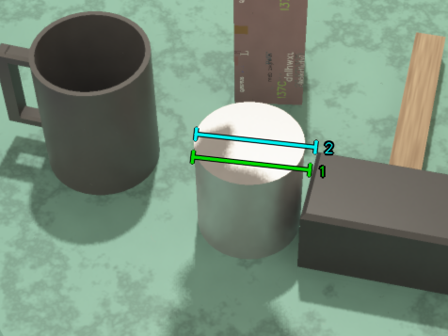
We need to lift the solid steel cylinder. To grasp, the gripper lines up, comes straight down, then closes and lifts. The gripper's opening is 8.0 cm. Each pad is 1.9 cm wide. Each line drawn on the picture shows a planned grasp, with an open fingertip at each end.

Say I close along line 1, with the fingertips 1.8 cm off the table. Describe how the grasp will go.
It slips out as the fingers close.
